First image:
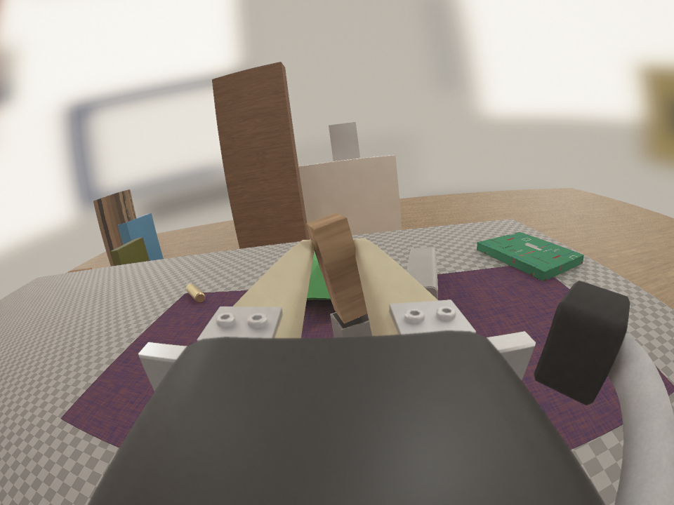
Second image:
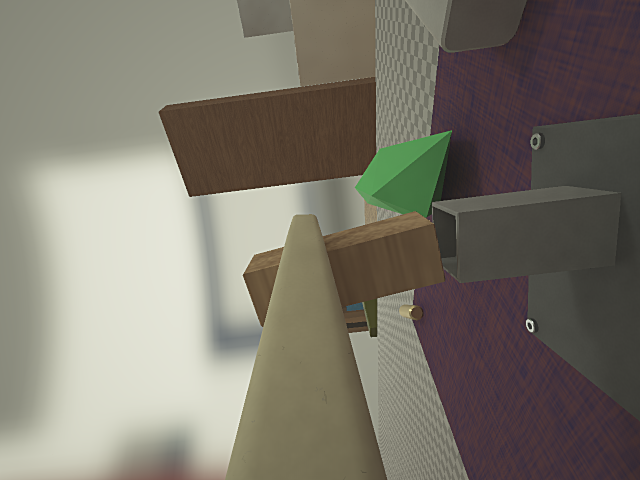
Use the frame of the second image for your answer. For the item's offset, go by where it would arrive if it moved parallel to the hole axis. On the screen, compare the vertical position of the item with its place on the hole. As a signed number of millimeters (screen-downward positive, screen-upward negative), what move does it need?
-1 mm
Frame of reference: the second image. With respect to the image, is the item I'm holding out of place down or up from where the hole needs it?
down
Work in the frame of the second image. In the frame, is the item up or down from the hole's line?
It's down from the line in the frame.
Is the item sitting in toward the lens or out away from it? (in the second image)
in
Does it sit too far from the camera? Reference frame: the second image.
No.
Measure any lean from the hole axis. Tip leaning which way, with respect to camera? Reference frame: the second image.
Toward the camera.
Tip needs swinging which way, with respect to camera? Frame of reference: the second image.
Away from the camera.
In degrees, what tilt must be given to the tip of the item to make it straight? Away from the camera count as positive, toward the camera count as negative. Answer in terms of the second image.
+4°
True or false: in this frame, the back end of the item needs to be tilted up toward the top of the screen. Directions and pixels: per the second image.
True
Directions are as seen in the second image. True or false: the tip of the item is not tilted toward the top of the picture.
False
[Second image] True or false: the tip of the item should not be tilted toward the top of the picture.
True
